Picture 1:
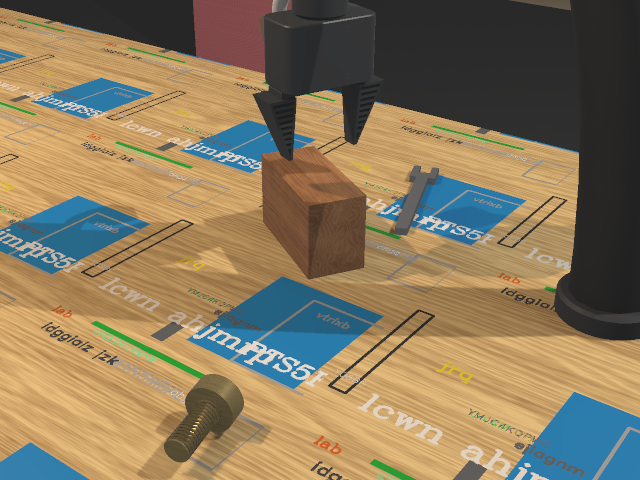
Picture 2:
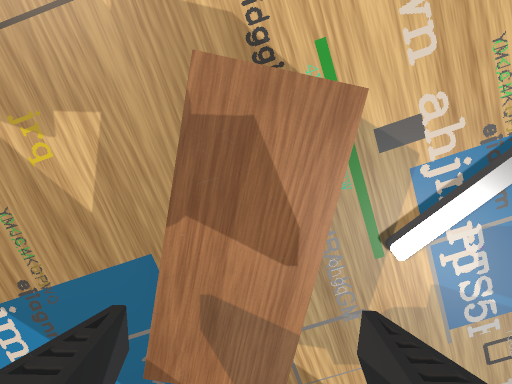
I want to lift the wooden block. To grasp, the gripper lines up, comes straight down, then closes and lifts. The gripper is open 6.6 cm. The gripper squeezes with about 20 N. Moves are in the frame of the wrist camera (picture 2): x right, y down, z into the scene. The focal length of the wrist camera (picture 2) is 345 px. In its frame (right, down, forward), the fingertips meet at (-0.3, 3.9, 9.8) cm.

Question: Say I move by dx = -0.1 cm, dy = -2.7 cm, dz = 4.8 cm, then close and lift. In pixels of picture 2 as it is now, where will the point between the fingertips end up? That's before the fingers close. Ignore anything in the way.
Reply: (246, 220)

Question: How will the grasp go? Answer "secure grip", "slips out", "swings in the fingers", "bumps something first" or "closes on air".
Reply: secure grip

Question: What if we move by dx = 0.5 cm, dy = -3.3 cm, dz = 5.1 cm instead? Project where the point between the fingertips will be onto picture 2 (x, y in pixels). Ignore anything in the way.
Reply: (259, 206)
